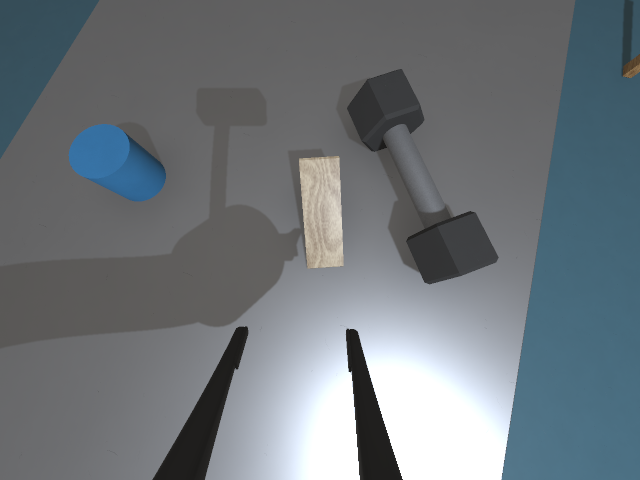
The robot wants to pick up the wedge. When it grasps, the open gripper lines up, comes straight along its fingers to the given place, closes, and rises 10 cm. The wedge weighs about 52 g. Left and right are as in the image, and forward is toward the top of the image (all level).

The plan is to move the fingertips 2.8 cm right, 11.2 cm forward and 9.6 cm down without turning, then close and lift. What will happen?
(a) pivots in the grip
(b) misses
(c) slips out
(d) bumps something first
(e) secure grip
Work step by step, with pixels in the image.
Open fingertips: [311, 193] and [363, 194]
Their height above the table: 2.2 cm
Way in: a finger hits the wedge at [309, 203].
Answer: d
